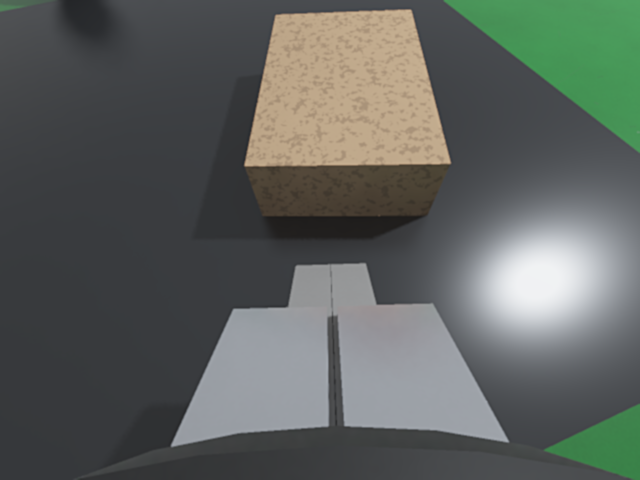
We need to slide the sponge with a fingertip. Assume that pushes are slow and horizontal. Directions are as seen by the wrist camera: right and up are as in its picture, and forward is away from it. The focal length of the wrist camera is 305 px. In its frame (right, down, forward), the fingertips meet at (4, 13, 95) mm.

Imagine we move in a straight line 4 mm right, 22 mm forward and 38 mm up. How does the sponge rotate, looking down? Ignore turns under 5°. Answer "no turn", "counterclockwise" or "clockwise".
no turn

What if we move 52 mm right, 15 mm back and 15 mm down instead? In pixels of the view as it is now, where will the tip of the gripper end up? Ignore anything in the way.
(533, 347)
